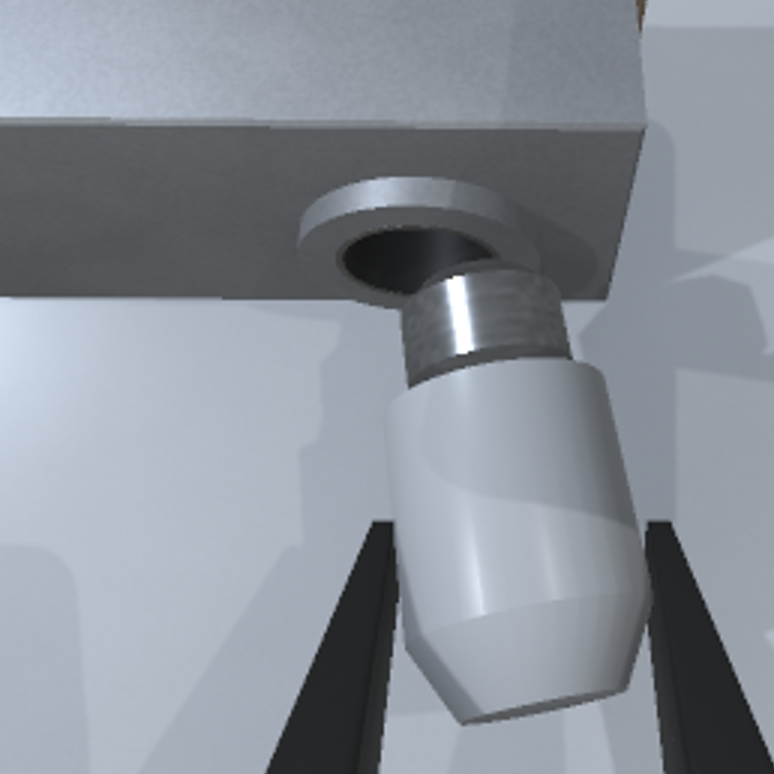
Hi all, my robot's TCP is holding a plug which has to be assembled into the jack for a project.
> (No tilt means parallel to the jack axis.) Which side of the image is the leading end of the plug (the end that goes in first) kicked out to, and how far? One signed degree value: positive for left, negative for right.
10°

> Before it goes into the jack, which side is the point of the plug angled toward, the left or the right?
It's angled toward the left.

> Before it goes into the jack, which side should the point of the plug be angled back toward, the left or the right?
It should be angled back toward the right.

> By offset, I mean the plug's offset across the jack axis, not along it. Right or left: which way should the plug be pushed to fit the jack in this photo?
It should be pushed to the left.

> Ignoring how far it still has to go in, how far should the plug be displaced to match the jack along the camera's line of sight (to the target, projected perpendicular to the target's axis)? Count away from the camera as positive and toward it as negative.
+6.1 mm
